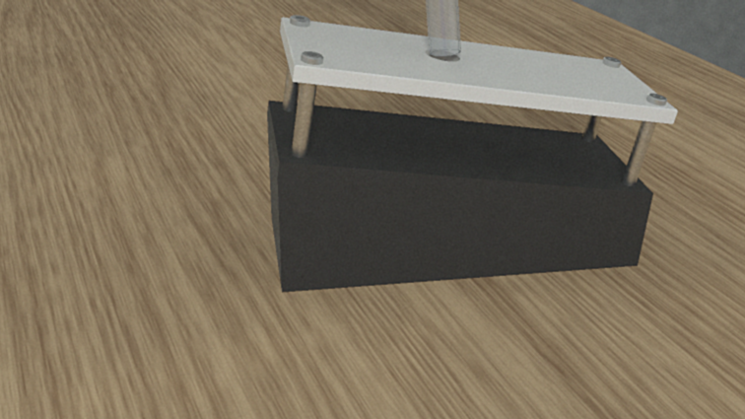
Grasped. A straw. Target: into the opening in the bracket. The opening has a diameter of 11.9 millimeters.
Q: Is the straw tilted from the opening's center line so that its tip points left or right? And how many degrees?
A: 16° right

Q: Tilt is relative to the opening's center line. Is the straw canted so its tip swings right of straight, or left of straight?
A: Right

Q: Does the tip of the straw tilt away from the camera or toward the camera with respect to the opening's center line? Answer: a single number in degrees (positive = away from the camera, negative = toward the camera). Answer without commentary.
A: -3

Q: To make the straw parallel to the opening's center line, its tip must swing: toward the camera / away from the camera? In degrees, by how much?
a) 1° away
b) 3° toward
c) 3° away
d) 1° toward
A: c
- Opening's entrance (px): [442, 55]
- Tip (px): [445, 52]
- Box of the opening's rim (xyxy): [425, 49, 460, 61]
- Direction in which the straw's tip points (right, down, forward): [0.08, 0.90, 0.42]
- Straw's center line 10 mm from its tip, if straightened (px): [451, 22]
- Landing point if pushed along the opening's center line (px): [444, 57]
